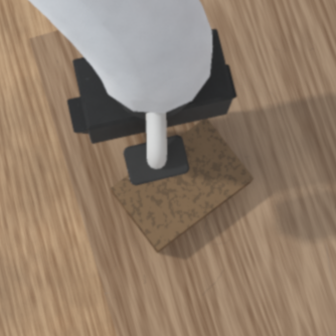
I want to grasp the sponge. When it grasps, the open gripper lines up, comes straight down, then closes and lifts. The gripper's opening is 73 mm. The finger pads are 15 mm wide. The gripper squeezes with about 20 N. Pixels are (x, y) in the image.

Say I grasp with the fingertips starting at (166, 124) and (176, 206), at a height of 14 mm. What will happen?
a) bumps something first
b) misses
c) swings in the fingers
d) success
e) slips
a
